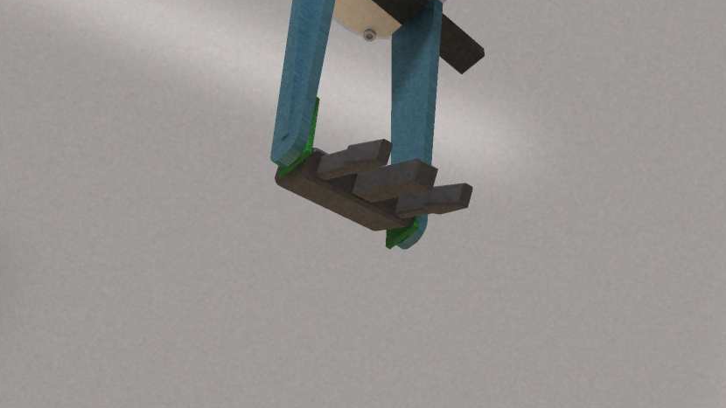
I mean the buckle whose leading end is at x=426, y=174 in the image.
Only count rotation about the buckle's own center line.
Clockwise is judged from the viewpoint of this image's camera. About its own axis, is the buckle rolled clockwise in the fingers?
no
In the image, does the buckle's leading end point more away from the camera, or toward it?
toward
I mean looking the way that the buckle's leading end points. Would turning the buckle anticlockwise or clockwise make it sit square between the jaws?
anticlockwise
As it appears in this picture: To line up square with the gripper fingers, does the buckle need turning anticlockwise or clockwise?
clockwise
